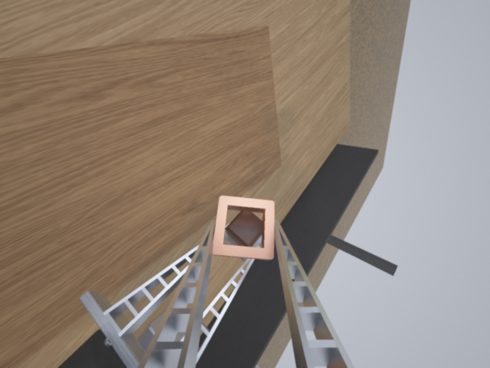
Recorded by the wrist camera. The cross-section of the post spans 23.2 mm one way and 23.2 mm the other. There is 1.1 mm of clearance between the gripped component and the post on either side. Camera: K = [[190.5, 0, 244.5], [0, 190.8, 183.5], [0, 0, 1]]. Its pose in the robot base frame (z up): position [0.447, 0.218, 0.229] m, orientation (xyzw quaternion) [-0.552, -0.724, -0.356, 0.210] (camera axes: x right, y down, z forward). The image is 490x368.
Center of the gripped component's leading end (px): (243, 229)
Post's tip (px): (246, 226)
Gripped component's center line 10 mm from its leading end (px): (245, 226)
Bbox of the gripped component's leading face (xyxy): [212, 200, 271, 260]
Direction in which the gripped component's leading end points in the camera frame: [-0.08, 0.41, 0.91]
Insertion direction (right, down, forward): [-0.02, 0.44, 0.90]

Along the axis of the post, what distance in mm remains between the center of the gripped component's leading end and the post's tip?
Can't tell exactly from nearly end-on: roughly 7 to 23 mm. A look from the side would help.
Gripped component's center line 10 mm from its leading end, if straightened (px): (244, 225)
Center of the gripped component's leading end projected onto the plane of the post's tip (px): (243, 232)

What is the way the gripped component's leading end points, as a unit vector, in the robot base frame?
[0.49, 0.68, -0.54]

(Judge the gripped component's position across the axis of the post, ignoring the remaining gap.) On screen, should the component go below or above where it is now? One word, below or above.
above

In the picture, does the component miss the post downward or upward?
It misses downward in the picture.

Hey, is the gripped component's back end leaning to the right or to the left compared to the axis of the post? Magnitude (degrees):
3 deg right

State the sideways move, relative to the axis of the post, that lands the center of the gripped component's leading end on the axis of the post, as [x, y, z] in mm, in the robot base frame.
[-4.3, 2.5, -0.8]

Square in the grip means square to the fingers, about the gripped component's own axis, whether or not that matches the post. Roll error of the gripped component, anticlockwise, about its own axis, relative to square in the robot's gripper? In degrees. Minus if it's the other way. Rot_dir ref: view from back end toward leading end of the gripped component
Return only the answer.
-5

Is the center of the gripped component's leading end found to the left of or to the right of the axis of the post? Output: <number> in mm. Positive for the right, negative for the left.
-2.3
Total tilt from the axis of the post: 4 deg
